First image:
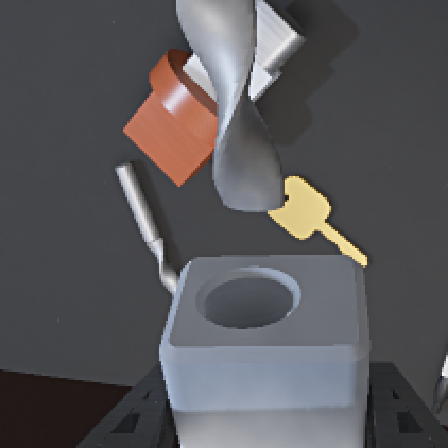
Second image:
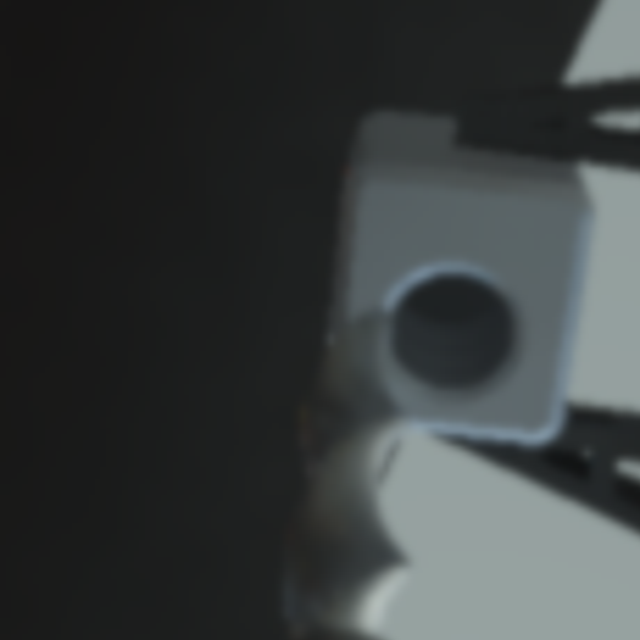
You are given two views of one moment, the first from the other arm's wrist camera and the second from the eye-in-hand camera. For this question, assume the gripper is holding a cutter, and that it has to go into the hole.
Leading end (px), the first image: (253, 203)
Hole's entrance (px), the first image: (247, 295)
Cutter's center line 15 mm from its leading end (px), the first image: (235, 109)
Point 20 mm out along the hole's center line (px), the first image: (236, 168)
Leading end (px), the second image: (361, 348)
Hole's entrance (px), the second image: (451, 334)
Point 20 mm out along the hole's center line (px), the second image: (454, 399)
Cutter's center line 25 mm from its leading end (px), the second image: (353, 468)
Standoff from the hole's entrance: 10 mm
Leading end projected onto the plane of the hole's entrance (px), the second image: (364, 318)
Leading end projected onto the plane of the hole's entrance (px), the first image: (258, 261)

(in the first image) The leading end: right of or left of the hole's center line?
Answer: Right

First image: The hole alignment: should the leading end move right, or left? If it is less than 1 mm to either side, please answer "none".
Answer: Left

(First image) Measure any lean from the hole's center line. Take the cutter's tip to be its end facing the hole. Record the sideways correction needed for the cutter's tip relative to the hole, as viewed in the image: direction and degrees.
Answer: Left, 6.2°

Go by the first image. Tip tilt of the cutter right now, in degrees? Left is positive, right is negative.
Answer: -6.2°

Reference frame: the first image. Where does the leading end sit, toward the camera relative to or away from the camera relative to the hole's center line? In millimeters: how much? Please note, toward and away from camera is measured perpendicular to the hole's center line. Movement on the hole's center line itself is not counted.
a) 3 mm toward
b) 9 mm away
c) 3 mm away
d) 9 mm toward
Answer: b

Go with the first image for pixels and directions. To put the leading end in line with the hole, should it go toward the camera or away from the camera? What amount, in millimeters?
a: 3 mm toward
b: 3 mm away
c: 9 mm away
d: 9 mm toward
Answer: d
